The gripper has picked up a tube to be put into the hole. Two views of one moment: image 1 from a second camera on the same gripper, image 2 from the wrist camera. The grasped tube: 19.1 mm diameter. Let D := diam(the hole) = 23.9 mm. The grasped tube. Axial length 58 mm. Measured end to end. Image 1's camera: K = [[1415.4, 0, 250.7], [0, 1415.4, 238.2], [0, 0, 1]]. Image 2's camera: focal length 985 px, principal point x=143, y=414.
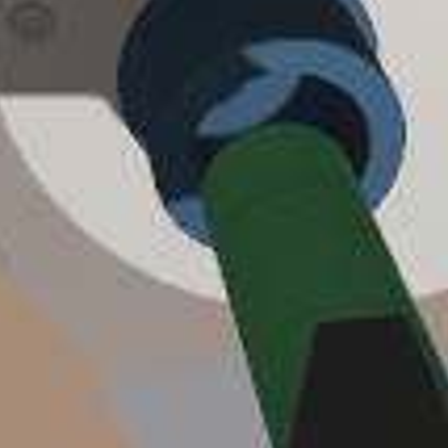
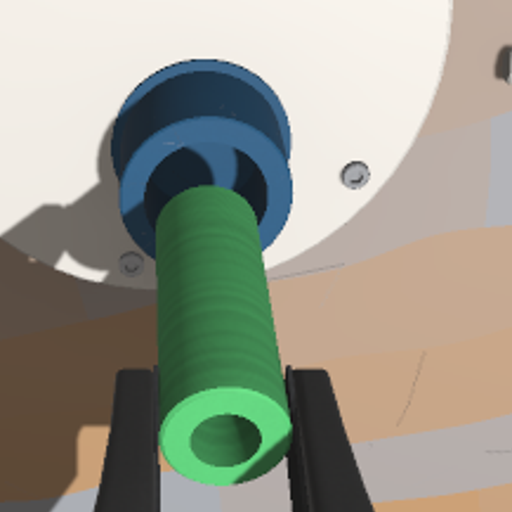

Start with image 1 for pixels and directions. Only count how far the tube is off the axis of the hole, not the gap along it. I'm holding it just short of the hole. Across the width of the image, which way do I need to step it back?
To the right.
